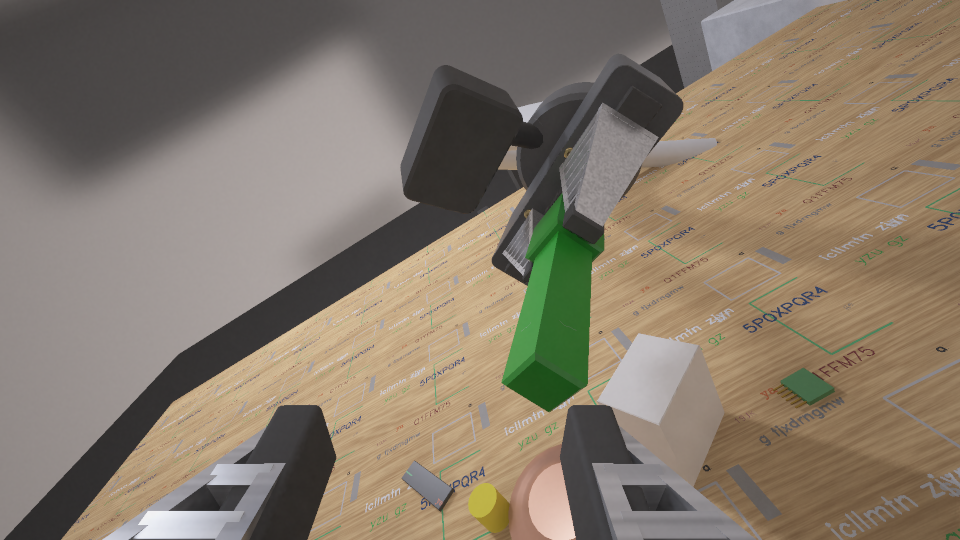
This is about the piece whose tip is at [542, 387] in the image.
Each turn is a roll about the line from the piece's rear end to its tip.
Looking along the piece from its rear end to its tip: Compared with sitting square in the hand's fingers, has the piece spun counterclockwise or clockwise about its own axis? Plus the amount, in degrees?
3° counterclockwise
